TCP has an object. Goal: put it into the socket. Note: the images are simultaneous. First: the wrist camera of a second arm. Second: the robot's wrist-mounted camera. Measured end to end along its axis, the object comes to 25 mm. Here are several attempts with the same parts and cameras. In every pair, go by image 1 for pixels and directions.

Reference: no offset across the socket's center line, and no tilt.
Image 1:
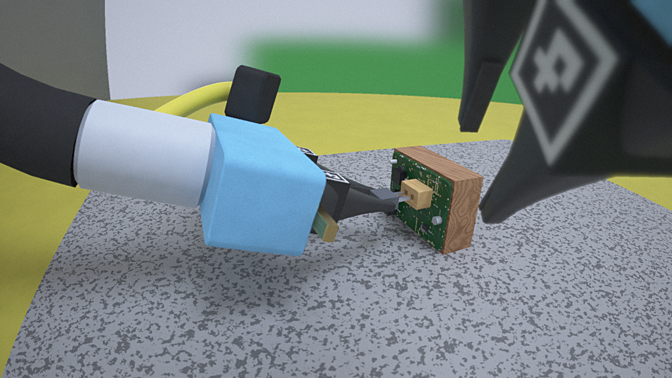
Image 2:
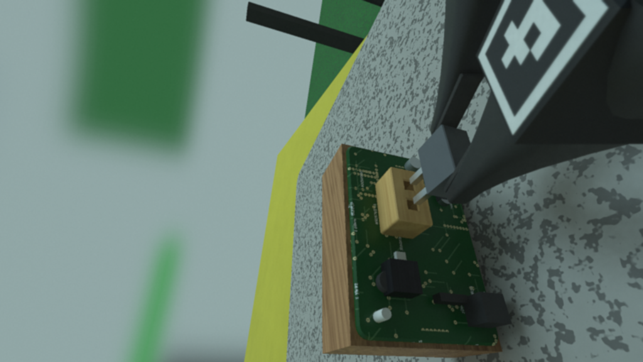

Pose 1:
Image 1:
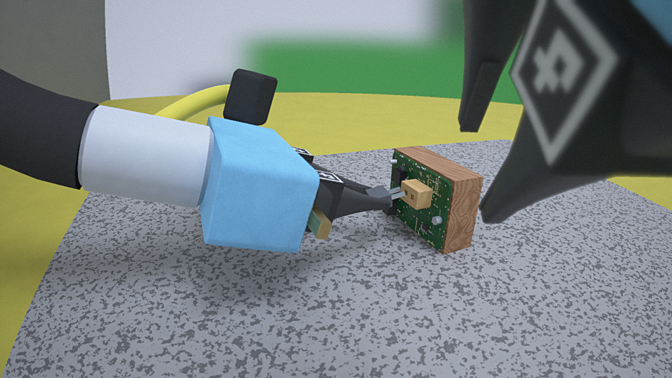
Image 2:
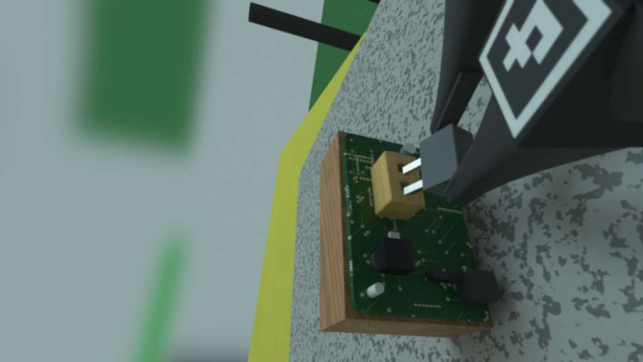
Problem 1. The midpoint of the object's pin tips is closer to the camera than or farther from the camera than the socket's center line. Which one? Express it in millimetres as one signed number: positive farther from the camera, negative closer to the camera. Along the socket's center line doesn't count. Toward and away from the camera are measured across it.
3.0
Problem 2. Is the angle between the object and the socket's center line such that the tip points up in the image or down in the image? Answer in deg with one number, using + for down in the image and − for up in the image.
-6
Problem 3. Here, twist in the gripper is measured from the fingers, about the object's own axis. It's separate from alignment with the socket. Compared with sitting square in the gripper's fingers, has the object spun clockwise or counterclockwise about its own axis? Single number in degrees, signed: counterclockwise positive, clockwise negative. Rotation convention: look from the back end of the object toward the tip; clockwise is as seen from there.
1
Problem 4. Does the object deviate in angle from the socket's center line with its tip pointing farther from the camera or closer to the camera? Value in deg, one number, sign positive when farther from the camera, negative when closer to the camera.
-14
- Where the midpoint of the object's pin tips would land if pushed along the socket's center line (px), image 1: [405, 190]
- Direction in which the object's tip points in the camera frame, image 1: [0.95, -0.26, 0.15]
